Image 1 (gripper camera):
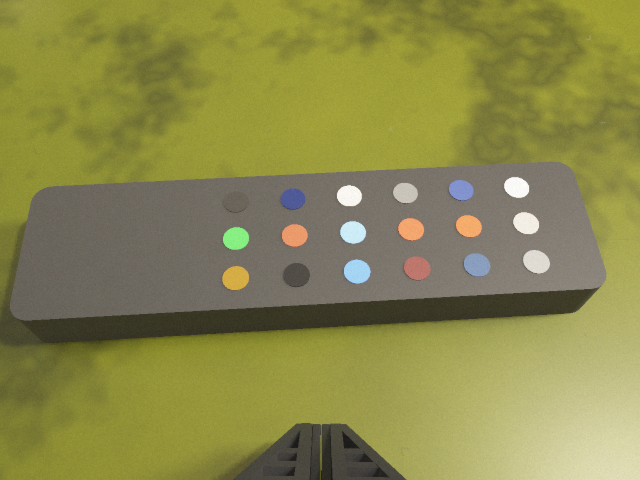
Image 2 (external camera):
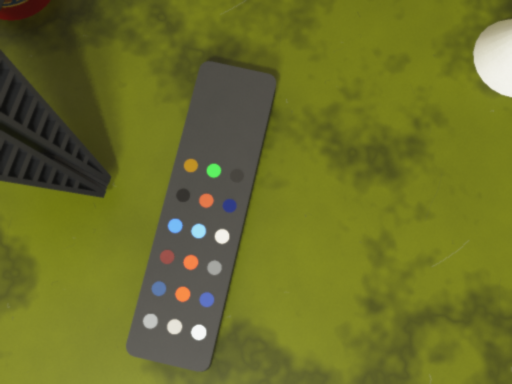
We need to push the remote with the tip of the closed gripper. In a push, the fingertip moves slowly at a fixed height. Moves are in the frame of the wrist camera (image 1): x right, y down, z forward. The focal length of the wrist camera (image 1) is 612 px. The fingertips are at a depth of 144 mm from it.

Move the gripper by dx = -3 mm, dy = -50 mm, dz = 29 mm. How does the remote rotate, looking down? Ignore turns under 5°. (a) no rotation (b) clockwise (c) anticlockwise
a
